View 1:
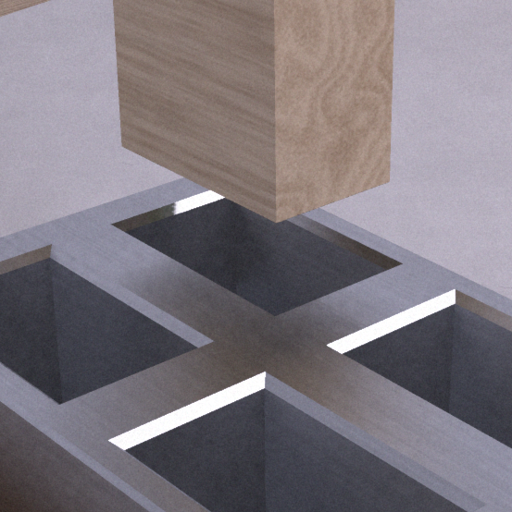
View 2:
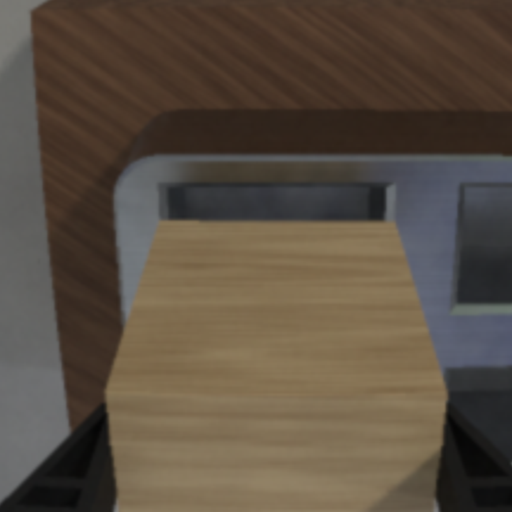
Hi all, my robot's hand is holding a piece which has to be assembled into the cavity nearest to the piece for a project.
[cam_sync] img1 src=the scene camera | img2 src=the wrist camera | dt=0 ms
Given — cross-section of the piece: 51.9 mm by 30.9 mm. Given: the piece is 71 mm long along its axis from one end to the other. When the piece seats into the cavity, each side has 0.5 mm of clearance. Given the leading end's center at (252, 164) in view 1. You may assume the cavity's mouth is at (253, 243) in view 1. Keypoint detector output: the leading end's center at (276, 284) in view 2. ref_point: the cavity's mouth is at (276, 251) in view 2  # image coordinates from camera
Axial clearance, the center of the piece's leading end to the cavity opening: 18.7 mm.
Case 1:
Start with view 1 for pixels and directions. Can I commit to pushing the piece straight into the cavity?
Yes. It's lined up and straight, so push it straight in.
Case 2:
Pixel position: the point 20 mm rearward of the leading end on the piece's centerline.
(251, 74)
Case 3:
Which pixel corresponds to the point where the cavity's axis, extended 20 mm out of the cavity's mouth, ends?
(252, 158)
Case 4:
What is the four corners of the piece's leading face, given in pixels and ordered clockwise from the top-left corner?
(121, 147), (232, 113), (389, 182), (276, 223)
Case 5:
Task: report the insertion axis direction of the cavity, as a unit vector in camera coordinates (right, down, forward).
[-0.01, 0.87, 0.49]
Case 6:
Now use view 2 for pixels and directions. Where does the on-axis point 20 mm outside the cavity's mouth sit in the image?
(277, 287)
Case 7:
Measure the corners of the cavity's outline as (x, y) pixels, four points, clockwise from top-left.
(166, 190), (387, 190), (382, 309), (171, 309)
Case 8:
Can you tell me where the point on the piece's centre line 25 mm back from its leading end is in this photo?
(276, 337)
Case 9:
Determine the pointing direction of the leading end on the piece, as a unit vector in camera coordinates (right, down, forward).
[-0.01, -0.35, 0.94]
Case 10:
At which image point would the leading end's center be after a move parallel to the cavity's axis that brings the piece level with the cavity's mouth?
(276, 251)
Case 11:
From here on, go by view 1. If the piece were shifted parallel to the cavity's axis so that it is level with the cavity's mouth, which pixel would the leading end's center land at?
(253, 243)
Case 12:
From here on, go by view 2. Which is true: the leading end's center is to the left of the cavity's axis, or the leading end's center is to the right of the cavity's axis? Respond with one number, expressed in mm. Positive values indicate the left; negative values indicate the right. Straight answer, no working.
0.0
